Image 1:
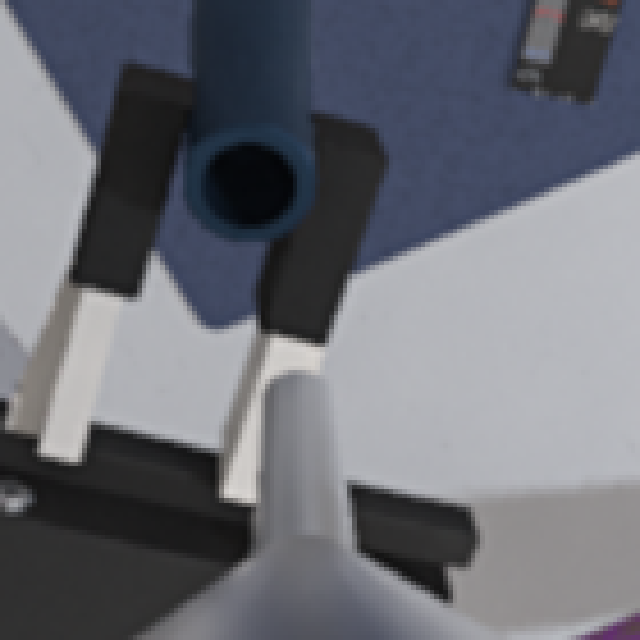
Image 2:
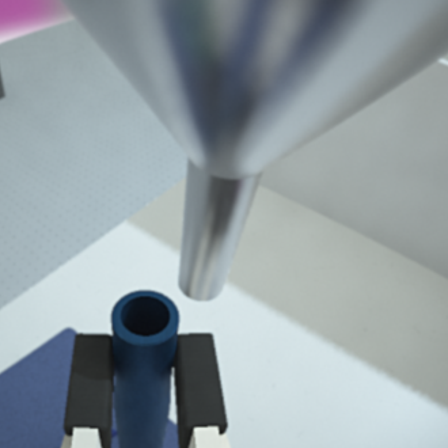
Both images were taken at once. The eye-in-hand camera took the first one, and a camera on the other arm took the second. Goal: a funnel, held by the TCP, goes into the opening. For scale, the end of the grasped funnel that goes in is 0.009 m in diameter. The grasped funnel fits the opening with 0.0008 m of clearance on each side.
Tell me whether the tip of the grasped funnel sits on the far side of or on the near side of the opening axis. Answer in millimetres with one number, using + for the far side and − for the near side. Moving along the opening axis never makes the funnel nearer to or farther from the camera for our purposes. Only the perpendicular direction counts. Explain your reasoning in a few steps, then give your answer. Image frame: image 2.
Image 2: tip at (200, 282), opening at (145, 315)
Image 1: tip at (297, 399), opening at (249, 185)
Let g be the gap along the axis, d the offset away from image 2's camera, and s the offset to the right in image 2
s ≈ 9.2 mm
In image 2 it looks 5.3 mm out along the axis: 0.57 g + 0.82 d - 0.08 s = 5.3
In image 1 it looks 20.9 mm out along the axis: 0.45 g - 0.82 d + 0.35 s = 20.9
Solving: g = 23.3 mm, d = -8.8 mm
Answer: -8.8
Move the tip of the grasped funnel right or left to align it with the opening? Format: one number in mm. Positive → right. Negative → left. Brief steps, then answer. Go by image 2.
Tip at (200, 282), opening at (145, 315)
Gap along the axis ≈ 23.3 mm
Pushed straight in, it lands at (186, 355)
Its miss has a component of 45.3 px right
Scale that way ≈ 4.9 px/mm
Offset = 45.3 / 4.9 = 9.2 mm
Answer: -9.2
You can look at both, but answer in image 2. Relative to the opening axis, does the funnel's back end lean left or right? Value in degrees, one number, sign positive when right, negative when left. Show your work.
Tip at (200, 282)
30 mm back along its center line: (235, 108)
If it were straight, that would be at (228, 102)
The difference has a component of 6.2 px right
At about 9.21 px/mm, that's 6.2 / 9.21 = 0.7 mm
Its back end leans asin(0.7 / 30) = 1° that way, so its tip points left
Answer: 1
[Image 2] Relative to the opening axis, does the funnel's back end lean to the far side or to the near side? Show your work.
If it were straight, the funnel would be seen about 40° from end-on
It's seen about 38° from end-on
Its back end leans 40 - 38 = 2° to the near side, so its tip points to the far side
Answer: Near side
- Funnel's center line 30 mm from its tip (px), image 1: (307, 624)
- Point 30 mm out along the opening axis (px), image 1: (246, 335)
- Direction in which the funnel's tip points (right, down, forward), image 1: [-0.01, -0.51, 0.86]
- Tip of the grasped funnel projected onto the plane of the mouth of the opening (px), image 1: (292, 279)
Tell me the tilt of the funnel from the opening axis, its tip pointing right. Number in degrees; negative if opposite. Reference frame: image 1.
0
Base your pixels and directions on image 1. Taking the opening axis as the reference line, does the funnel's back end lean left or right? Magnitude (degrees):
0°
